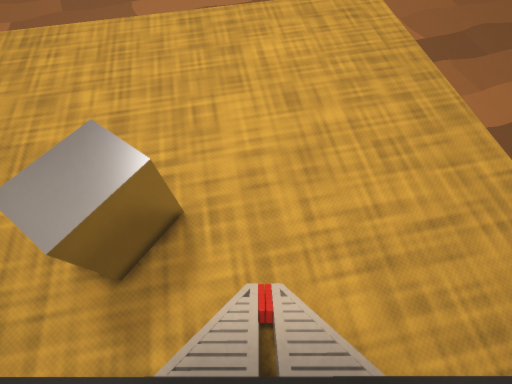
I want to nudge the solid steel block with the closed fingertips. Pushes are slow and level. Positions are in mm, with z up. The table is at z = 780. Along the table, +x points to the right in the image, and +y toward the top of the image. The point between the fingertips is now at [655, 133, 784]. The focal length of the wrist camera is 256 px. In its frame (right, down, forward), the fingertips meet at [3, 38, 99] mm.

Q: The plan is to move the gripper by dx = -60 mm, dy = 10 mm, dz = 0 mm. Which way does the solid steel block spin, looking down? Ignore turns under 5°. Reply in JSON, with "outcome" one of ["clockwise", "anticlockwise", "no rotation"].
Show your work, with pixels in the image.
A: The push goes from [264, 289] to [116, 264].
In the image, it goes mostly left.
The center of mass is at [107, 206]. Projected to the push's height, it's at [127, 222].
The push's line passes below the center of mass.
Pushing left, below the center of mass, turns it clockwise.
Answer: {"outcome": "clockwise"}
